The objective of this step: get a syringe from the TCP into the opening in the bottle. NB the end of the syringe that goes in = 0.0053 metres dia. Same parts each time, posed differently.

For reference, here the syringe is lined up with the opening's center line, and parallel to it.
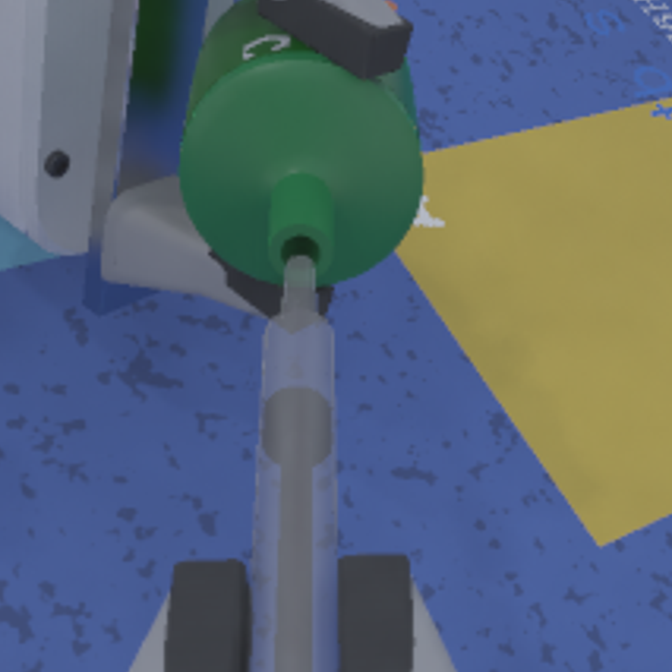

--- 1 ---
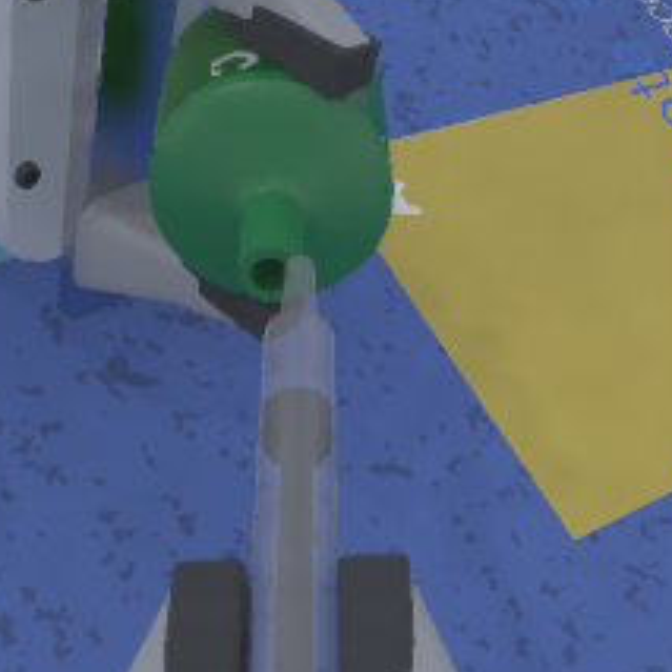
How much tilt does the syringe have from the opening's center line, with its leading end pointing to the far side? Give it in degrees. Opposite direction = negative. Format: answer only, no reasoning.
3

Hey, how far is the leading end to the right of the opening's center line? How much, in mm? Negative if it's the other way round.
5

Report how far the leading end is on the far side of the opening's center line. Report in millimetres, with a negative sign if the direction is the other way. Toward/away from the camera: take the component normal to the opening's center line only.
-3

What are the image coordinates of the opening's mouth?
(270, 274)

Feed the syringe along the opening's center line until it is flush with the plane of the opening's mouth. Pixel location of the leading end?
(300, 258)

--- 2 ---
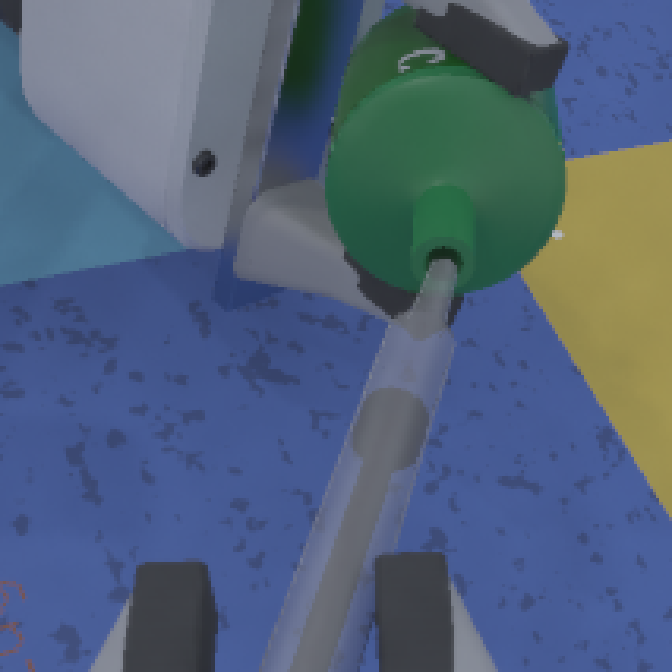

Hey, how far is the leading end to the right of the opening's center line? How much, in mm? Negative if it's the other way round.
0

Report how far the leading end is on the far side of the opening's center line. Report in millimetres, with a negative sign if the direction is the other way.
-4

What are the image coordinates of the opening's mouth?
(443, 264)

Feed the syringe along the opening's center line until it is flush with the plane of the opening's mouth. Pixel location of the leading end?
(444, 243)
